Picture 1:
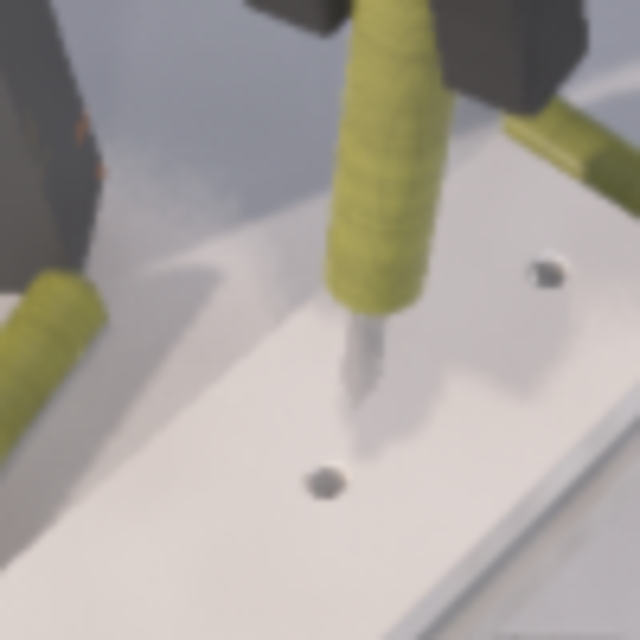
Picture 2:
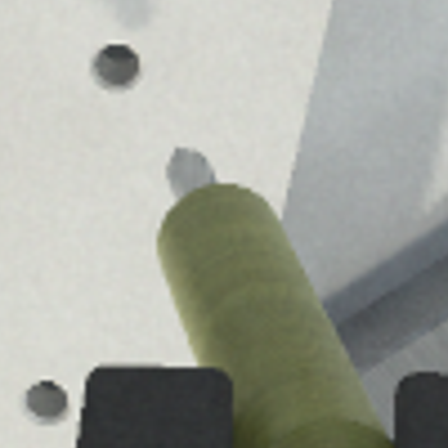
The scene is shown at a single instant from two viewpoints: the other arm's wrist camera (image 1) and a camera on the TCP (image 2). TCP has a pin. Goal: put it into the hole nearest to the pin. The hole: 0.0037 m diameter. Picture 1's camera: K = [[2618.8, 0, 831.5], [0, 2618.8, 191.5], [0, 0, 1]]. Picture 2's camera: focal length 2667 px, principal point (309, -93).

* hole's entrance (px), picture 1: (327, 479)
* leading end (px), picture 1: (355, 408)
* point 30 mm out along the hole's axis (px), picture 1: (279, 294)
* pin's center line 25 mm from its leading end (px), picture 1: (379, 242)
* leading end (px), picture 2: (178, 149)
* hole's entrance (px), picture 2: (116, 66)
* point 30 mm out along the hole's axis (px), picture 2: (89, 228)
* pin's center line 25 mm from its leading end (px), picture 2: (229, 266)
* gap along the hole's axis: 16 mm
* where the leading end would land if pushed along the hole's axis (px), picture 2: (187, 67)
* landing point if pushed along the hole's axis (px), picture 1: (378, 502)

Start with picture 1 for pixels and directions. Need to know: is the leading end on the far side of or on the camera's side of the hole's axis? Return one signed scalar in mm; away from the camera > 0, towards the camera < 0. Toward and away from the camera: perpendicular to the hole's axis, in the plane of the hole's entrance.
-4

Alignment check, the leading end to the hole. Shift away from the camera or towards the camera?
away

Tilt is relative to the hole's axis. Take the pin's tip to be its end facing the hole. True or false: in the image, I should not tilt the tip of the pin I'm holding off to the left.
True

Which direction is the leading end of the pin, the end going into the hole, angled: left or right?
left

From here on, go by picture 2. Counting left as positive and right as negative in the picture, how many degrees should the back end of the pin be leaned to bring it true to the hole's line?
9.7°
